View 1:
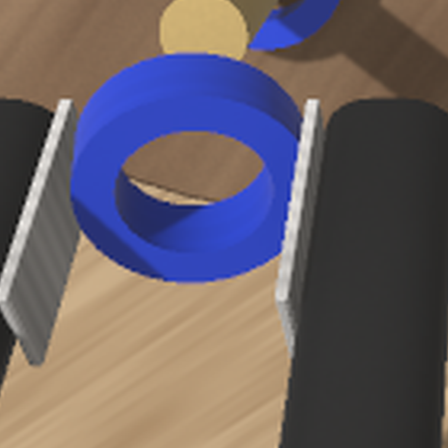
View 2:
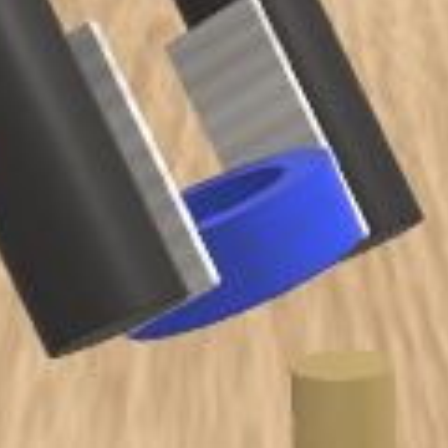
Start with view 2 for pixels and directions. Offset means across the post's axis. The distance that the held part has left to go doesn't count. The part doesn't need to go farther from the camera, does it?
No, it doesn't.
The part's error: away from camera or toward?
Away from the camera.
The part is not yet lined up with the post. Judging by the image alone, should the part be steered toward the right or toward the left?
Toward the right
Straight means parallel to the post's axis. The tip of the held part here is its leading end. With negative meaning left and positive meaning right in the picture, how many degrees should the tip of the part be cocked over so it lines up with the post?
-21°
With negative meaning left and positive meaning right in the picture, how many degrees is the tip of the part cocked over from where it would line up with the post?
21°
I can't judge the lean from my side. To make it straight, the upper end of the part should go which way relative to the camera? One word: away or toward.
toward
